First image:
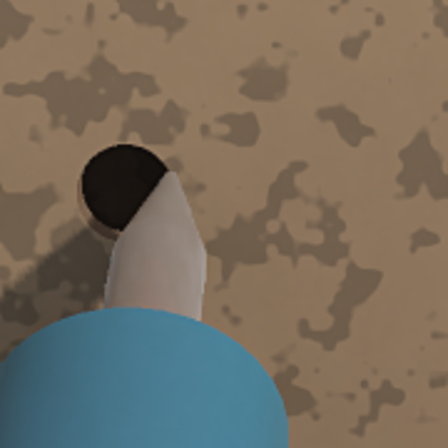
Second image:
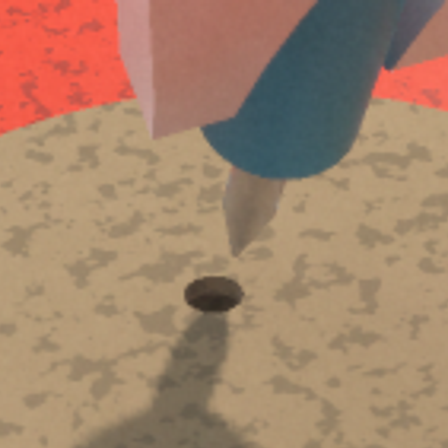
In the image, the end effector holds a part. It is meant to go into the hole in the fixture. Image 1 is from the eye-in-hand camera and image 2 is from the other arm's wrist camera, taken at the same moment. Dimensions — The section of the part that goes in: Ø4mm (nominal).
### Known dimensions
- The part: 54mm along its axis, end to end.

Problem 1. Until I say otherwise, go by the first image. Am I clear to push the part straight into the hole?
Not yet. Swing the part's tail end 20° toward the top of the picture, pivoting on its tip. Shift the part 0.23 cm to the left and 0.12 cm toward the bottom of the picture. Then guide it straight in.
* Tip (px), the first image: [171, 176]
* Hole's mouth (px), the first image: [125, 193]
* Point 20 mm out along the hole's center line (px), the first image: [60, 337]
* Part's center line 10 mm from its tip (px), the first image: [150, 322]
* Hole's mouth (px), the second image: [213, 294]
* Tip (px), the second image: [235, 253]
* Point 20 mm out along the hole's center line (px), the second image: [219, 50]
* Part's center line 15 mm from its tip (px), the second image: [273, 122]
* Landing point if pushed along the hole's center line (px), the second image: [234, 276]
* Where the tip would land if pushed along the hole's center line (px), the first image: [175, 166]
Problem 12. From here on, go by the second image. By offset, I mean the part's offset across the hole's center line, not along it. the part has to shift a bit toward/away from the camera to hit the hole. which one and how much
toward, 2.1 mm
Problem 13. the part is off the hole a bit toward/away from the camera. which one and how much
away, 2.1 mm
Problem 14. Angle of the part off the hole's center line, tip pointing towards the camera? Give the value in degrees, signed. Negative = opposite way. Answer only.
-19
